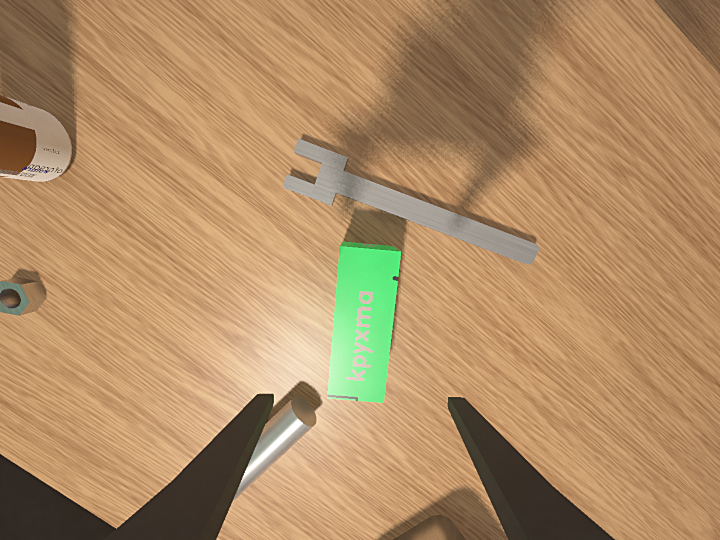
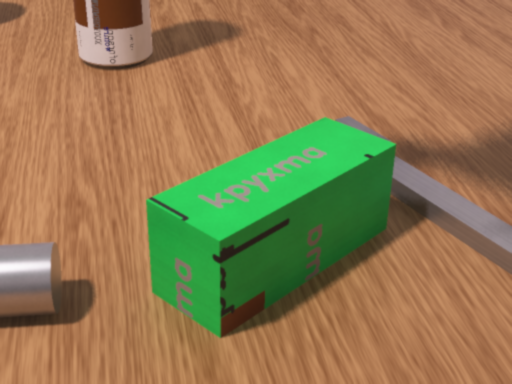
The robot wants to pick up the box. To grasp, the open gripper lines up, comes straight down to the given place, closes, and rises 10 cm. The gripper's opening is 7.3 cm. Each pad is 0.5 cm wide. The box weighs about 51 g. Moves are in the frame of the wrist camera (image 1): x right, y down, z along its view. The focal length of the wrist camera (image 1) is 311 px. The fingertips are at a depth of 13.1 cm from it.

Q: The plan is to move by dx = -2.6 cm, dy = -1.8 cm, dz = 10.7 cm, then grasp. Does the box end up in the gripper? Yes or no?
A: No

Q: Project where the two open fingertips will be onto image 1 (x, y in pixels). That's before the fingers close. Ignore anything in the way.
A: [278, 317] and [374, 319]

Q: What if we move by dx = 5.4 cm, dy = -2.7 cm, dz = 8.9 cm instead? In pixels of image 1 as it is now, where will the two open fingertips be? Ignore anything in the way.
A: [385, 308] and [487, 310]

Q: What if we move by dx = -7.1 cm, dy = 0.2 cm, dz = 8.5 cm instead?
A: [205, 350] and [311, 352]

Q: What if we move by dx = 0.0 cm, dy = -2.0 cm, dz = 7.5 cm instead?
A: [305, 321] and [415, 323]

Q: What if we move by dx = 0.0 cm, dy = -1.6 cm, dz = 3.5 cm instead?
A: [292, 340] and [429, 343]
